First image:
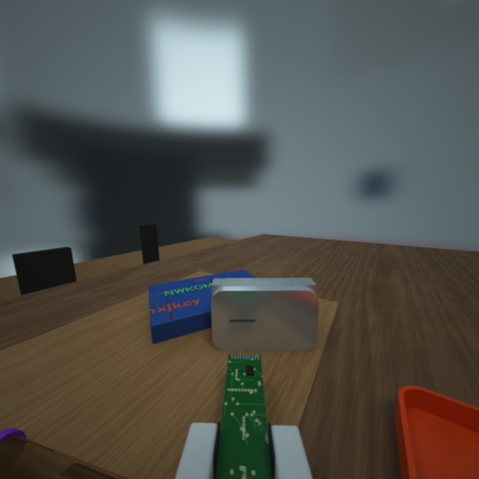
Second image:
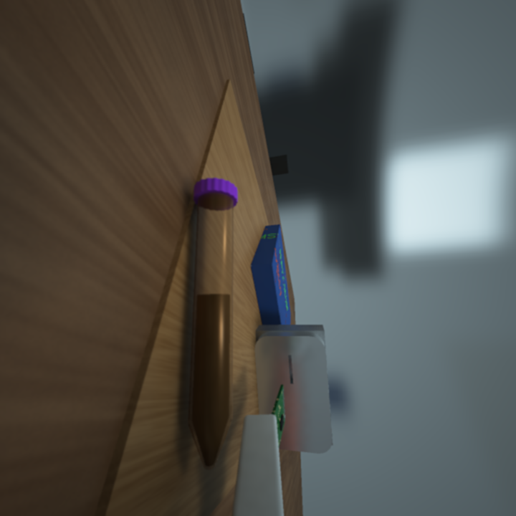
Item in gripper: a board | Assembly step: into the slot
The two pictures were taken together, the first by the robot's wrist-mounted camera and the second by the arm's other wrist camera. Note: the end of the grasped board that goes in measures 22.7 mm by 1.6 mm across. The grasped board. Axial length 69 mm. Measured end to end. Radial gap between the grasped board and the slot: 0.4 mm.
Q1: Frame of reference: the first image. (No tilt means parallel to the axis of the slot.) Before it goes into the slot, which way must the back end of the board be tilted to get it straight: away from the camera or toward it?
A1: The back end must be tilted 5° toward the camera.
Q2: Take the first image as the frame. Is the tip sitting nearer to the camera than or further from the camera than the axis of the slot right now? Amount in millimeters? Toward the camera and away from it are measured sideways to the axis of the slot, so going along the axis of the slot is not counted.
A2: further, 3 mm
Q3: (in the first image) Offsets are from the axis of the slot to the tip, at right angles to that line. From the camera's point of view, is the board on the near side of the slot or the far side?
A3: The far side.
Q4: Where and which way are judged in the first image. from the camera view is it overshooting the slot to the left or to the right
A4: to the right
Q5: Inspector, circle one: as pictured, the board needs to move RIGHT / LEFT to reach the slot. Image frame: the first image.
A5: Left
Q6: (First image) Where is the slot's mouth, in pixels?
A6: (242, 320)
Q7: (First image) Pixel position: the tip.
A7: (244, 355)
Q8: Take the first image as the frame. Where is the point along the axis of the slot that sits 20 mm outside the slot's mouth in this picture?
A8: (241, 335)
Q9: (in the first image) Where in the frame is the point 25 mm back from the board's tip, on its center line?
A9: (244, 390)
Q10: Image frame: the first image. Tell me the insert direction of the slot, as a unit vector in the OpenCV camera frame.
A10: [0.03, -0.17, 0.98]
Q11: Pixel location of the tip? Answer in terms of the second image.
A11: (283, 401)
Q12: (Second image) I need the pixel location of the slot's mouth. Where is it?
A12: (290, 369)
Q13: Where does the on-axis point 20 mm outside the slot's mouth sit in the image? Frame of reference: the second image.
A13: (289, 383)
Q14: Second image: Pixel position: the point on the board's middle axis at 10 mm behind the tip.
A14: (280, 412)
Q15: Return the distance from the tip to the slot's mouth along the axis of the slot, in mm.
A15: 37 mm
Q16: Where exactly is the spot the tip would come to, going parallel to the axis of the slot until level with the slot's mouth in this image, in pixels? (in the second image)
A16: (287, 371)
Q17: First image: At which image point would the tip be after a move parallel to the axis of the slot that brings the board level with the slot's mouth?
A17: (244, 323)
